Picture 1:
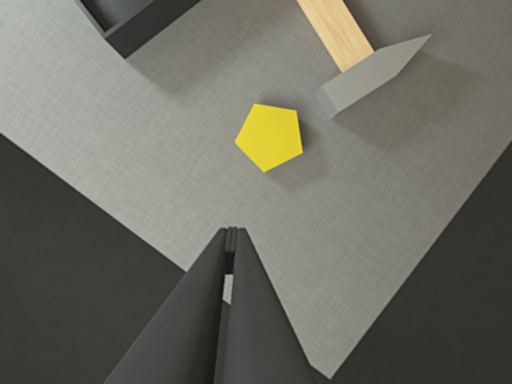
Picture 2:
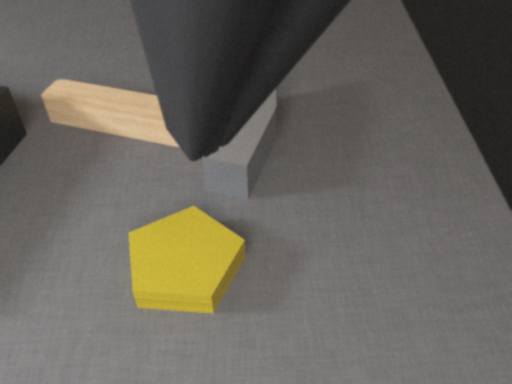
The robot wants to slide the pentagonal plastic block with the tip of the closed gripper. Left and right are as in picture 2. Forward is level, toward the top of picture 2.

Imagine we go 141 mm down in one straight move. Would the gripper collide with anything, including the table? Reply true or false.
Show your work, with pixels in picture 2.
Path of the gripper's tip: (197, 136) to (226, 378)
Height above the table: 157 mm to 16 mm
Nothing is in the way.
Answer: false
